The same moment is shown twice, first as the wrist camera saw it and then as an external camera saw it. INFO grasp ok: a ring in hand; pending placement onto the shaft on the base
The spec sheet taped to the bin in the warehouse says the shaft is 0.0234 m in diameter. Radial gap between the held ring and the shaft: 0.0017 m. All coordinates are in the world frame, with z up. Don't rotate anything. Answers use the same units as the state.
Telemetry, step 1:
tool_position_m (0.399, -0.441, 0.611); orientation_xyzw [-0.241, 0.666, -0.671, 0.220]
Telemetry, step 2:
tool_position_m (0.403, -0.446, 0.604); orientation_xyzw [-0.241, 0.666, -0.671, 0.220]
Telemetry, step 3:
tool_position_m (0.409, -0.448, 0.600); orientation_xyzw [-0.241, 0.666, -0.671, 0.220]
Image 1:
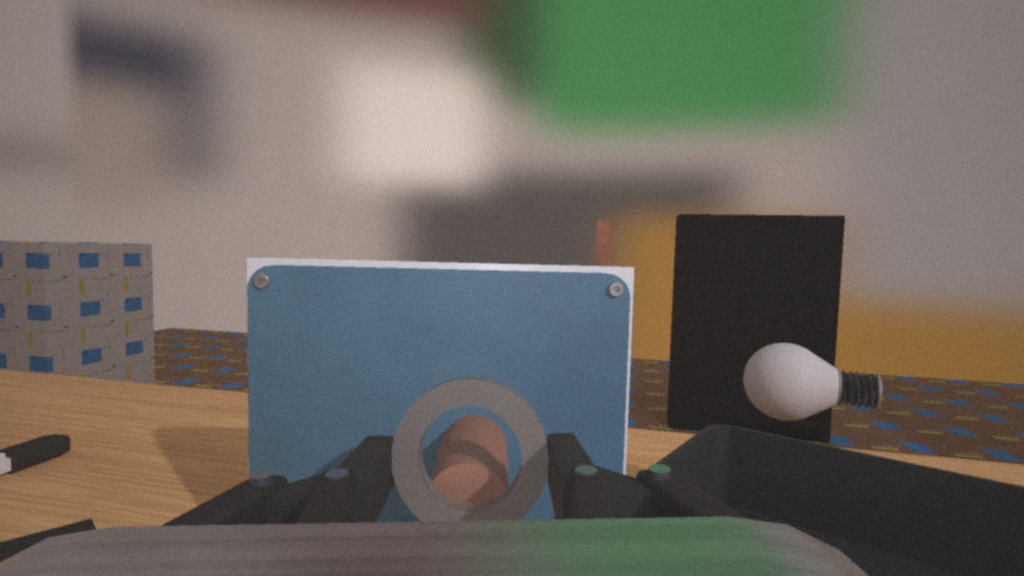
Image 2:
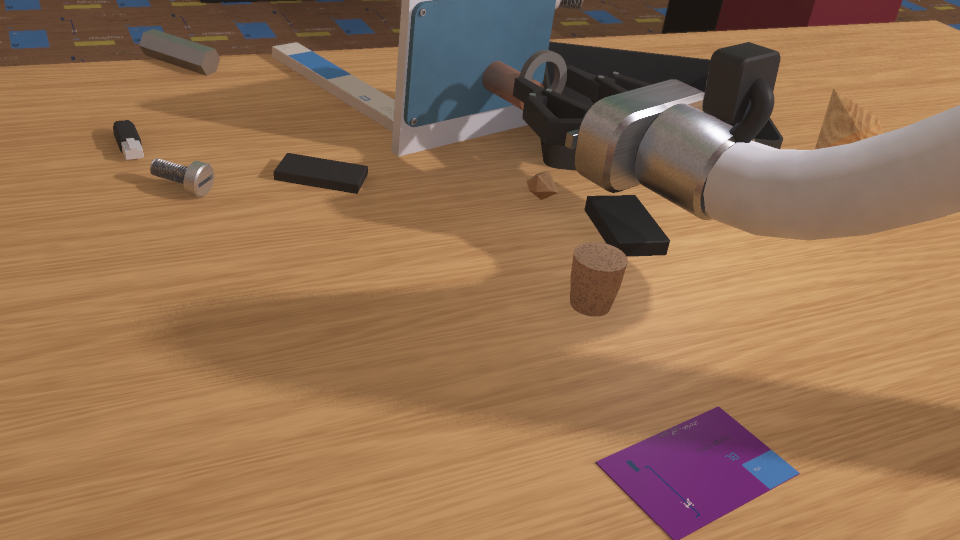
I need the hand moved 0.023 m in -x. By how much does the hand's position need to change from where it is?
(-0.023, 0.000, 0.000)

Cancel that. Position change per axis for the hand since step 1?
(0.010, -0.007, -0.011)
